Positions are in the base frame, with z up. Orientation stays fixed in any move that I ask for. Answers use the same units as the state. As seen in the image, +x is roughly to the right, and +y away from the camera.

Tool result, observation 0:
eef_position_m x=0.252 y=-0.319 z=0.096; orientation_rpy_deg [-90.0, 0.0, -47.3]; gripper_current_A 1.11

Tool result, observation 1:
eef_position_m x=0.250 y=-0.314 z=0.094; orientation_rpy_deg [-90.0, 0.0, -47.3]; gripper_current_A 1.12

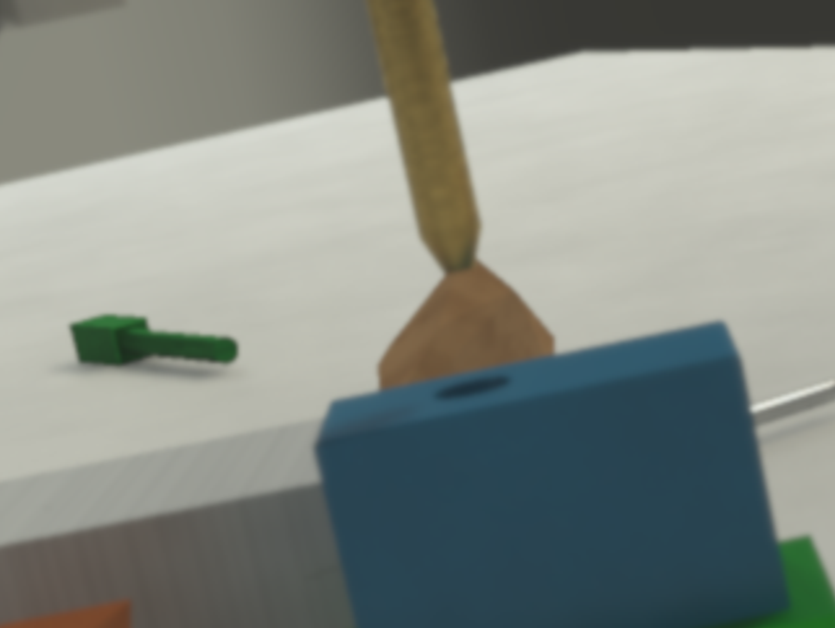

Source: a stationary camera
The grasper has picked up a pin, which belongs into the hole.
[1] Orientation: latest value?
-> [-90.0, 0.0, -47.3]
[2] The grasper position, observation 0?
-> x=0.252 y=-0.319 z=0.096
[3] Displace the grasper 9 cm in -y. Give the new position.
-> x=0.250 y=-0.404 z=0.094
